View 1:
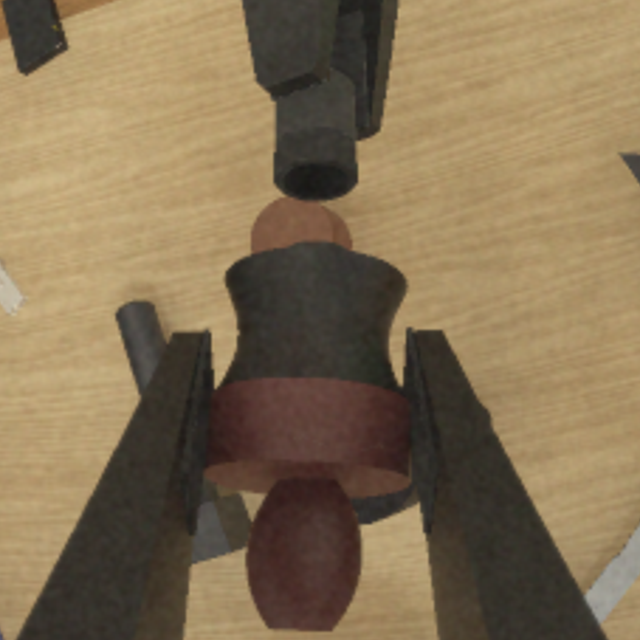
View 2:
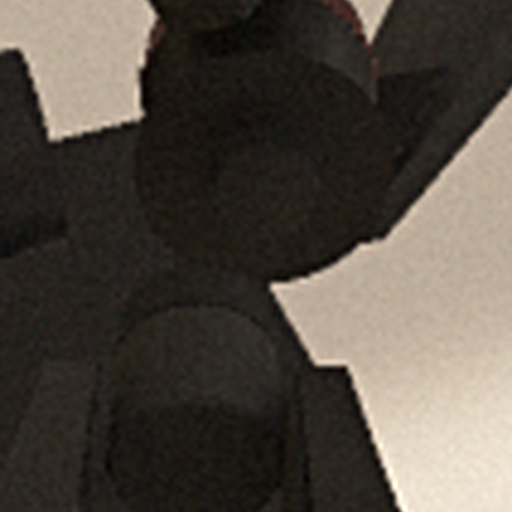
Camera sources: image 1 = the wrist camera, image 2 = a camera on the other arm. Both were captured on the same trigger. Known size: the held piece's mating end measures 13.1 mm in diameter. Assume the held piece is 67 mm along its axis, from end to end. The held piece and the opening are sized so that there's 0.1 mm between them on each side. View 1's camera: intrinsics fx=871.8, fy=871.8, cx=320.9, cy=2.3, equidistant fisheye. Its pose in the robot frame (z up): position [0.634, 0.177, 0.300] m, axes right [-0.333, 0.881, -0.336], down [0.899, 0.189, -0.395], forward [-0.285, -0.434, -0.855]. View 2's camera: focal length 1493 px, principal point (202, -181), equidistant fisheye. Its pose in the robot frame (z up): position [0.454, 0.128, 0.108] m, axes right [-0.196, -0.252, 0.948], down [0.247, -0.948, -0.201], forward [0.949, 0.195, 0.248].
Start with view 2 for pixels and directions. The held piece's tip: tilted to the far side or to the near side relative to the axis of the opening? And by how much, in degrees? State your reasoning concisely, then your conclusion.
Tip at (265, 194)
50 mm back along its center line: (256, 44)
If it were straight, that would be at (254, 28)
The difference has a component of 15.7 px to the far side
At about 6.03 px/mm, that's 15.7 / 6.03 = 2.6 mm
Its back end leans asin(2.6 / 50) = 3° that way, so its tip points to the near side
Answer: 3 degrees to the near side
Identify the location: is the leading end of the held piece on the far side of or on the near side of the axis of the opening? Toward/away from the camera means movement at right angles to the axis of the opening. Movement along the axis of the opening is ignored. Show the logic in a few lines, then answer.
View 2: tip at (265, 194), opening at (197, 328)
View 1: tip at (317, 255), opening at (315, 181)
Let g be the gap along the axis, d the offset away from view 2's camera, and s the offset to the right in view 2
s ≈ 8.2 mm
In view 2 it looks 16.3 mm out along the axis: 0.58 g - 0.82 d + 0.03 s = 16.3
In view 1 it looks 13.6 mm out along the axis: 0.85 g + 0.24 d - 0.47 s = 13.6
Solving: g = 21.7 mm, d = -4.2 mm
Answer: near side
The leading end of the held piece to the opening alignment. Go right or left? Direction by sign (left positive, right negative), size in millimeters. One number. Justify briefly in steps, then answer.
Tip at (265, 194), opening at (197, 328)
Gap along the axis ≈ 21.8 mm
Pushed straight in, it lands at (271, 294)
Its miss has a component of 75.0 px right
Scale that way ≈ 9.16 px/mm
Offset = 75.0 / 9.16 = 8.2 mm
Answer: 8.2
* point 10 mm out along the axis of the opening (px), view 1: (316, 224)
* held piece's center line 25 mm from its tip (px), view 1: (311, 385)
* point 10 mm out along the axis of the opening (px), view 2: (198, 279)
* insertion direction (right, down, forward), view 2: [-0.01, 0.27, -0.96]
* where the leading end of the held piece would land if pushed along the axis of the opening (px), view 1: (316, 156)
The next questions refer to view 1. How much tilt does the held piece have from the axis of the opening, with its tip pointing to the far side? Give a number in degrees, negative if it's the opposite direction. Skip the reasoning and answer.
-1
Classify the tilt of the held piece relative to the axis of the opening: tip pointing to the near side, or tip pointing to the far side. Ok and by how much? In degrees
1 degree to the near side
